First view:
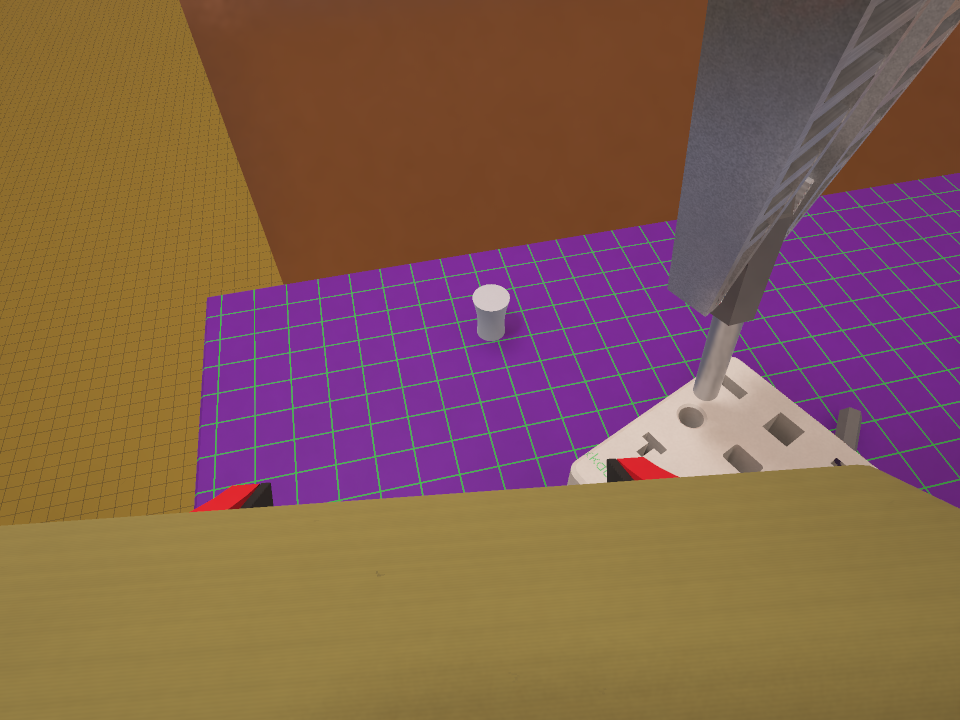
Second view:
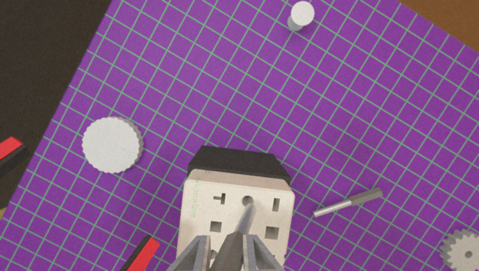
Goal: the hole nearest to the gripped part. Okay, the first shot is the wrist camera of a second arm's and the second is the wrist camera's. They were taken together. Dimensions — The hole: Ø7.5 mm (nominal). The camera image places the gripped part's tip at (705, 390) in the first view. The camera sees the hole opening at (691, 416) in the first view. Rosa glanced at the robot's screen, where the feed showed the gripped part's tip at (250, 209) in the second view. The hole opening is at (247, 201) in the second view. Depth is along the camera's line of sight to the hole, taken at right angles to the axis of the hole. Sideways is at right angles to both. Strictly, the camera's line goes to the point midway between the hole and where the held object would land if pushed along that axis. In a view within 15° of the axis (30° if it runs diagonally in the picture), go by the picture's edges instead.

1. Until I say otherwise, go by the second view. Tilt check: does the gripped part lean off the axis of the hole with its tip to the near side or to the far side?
Far side
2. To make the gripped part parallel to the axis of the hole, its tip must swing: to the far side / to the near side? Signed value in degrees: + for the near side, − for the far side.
+3
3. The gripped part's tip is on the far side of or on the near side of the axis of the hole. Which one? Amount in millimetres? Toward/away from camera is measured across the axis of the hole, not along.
Far side, 0.3 mm
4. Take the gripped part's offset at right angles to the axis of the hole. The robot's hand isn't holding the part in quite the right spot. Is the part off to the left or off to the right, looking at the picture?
It's off to the right.
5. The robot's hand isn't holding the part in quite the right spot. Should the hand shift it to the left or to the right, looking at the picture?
It should shift it to the left.
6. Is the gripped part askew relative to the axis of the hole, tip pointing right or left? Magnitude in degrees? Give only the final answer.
Right, 12°
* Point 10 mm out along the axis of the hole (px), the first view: (701, 396)
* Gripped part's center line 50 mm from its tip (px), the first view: (739, 284)
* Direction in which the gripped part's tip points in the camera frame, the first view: [0.17, 0.50, 0.85]
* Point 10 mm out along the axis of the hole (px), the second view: (248, 207)
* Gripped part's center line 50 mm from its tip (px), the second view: (233, 251)
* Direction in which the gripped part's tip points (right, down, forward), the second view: [0.19, -0.10, 0.98]
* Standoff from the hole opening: 12.4 mm
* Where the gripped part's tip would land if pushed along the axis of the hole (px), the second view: (249, 201)
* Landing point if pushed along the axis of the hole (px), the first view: (694, 414)
